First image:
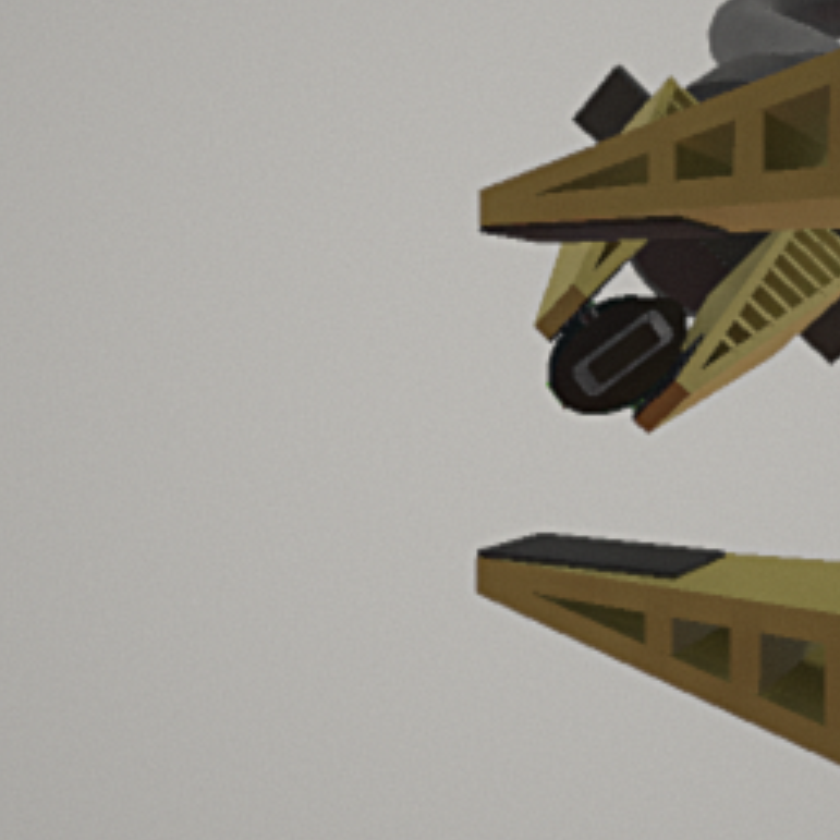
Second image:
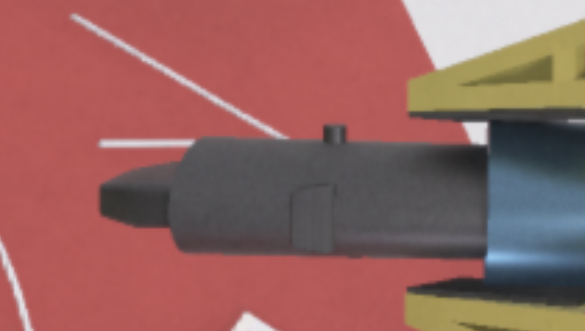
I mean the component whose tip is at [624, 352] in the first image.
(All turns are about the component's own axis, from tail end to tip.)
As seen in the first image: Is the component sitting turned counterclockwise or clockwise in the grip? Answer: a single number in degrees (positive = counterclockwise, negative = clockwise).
-10
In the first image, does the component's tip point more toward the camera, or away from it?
Toward
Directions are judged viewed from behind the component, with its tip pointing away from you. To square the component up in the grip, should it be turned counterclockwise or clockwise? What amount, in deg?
Clockwise, 10°
